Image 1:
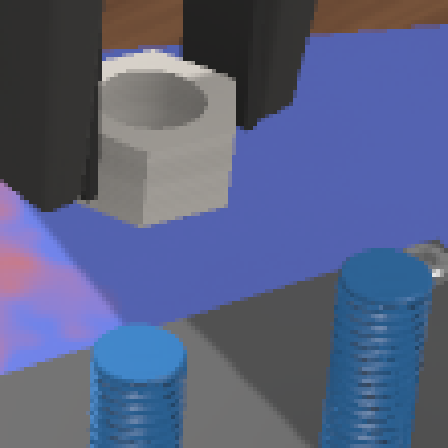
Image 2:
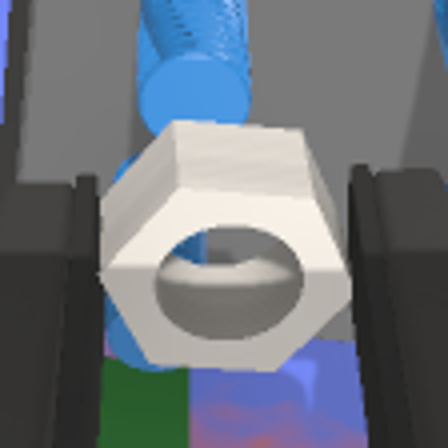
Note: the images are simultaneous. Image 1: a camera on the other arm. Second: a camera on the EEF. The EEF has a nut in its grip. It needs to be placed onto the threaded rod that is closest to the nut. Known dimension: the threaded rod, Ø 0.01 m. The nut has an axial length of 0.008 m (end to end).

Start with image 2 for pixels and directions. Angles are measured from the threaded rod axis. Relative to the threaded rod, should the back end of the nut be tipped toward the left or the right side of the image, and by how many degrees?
Toward the left side, 3 degrees
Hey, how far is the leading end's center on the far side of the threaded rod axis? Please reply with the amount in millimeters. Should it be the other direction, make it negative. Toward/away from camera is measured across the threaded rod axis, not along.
-2.7
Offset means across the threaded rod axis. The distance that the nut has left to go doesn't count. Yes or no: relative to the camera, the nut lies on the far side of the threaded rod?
No
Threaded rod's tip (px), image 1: [139, 351]
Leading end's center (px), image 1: [144, 176]
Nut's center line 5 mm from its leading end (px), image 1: [148, 131]
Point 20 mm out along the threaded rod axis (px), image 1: [146, 185]
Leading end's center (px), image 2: [220, 211]
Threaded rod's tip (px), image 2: [194, 104]
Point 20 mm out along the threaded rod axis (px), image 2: [196, 251]
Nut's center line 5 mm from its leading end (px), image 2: [225, 253]
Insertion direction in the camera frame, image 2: [-0.04, -0.64, 0.77]
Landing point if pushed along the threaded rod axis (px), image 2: [216, 76]
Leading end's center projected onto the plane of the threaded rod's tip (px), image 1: [137, 331]
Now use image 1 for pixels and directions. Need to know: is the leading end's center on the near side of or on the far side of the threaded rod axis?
Far side
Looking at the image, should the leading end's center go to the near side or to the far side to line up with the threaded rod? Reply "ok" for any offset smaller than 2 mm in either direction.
Near side
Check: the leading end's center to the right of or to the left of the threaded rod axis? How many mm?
0.2 mm left
